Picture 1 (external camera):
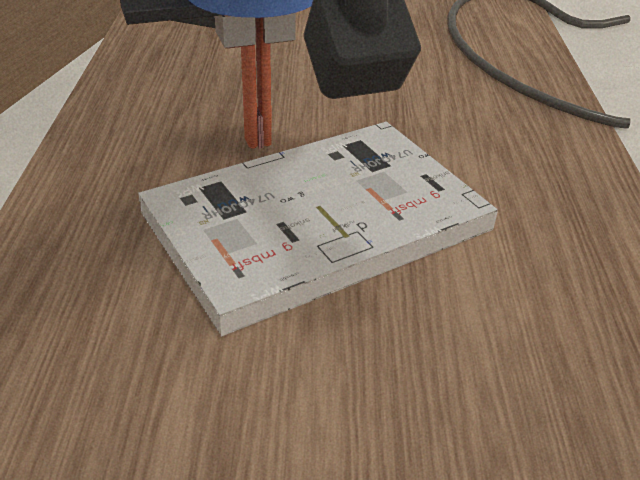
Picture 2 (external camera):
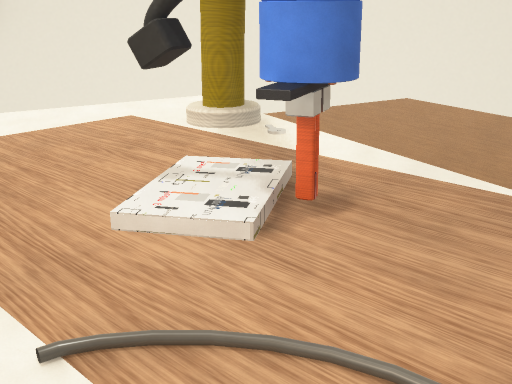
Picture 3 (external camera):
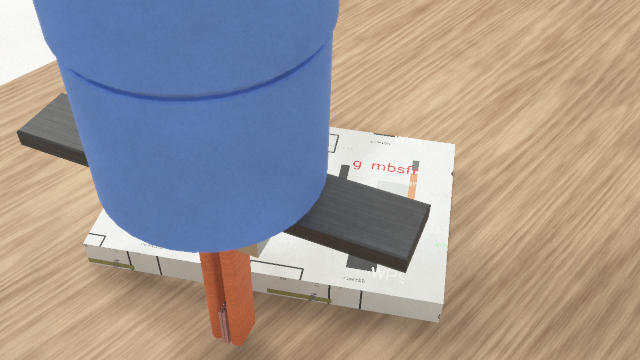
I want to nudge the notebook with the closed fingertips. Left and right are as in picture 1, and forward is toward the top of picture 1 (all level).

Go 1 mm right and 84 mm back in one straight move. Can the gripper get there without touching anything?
No
